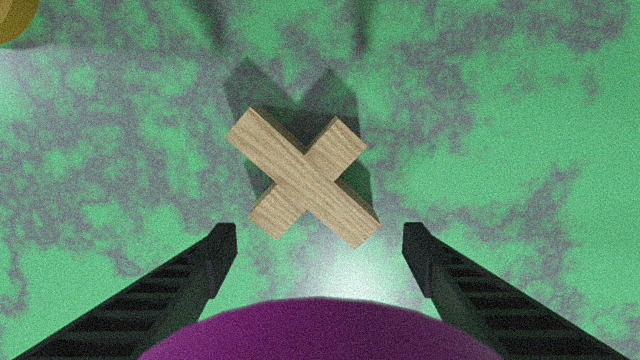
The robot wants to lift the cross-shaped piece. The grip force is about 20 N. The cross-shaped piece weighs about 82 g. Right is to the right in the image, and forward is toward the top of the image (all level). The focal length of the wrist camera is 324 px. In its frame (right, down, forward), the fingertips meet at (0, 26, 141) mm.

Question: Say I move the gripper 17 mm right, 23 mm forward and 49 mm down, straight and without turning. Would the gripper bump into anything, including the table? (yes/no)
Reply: no

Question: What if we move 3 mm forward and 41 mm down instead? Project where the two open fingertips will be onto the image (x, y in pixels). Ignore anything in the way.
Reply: (254, 201) and (384, 200)

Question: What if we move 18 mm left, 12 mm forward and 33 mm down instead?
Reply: (216, 191) and (353, 191)
